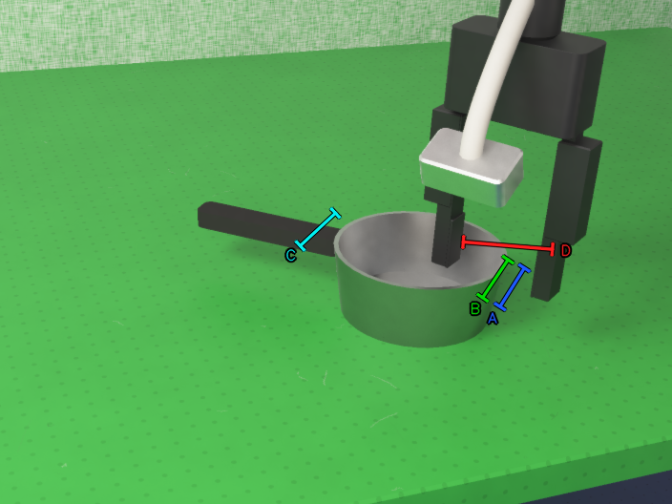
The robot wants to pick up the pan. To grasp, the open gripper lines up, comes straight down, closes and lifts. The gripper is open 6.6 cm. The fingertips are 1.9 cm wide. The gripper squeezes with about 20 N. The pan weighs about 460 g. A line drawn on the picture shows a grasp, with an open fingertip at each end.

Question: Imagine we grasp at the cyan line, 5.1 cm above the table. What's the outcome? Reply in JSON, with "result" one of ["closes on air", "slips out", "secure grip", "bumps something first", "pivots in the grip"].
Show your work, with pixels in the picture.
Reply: Open fingertips: (300, 245) and (335, 213)
Way in: clear.
Between the pads: nothing. They close 0.2 cm short of it.
Answer: {"result": "closes on air"}
